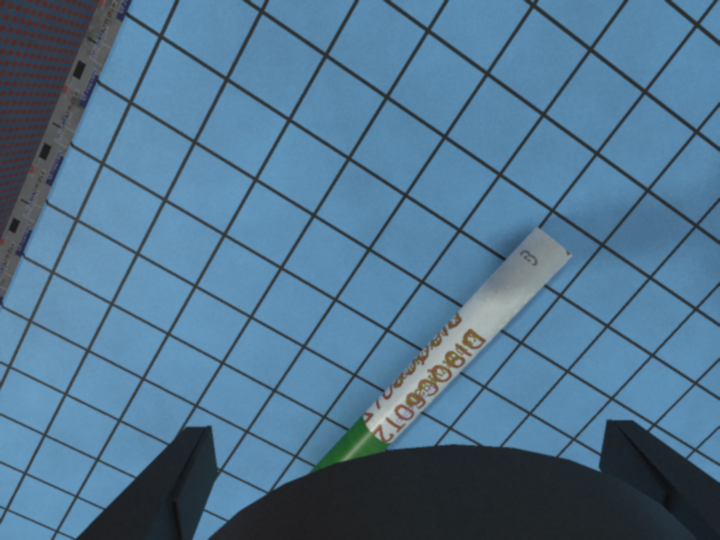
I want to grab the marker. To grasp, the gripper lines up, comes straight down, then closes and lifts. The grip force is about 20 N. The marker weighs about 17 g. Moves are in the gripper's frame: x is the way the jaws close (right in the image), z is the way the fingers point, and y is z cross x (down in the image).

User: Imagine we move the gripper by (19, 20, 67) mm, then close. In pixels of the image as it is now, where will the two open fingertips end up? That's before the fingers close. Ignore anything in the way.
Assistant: (321, 372) and (562, 368)

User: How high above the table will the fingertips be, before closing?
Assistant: 14 mm

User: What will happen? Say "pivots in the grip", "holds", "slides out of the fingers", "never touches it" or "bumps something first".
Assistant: slides out of the fingers

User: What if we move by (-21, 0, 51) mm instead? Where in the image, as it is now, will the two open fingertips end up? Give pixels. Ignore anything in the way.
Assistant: (194, 347) and (465, 343)

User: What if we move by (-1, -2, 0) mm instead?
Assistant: (210, 440) and (599, 434)

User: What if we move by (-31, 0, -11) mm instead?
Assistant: (54, 487) and (480, 480)

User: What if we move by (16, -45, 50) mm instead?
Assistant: (297, 213) and (598, 207)
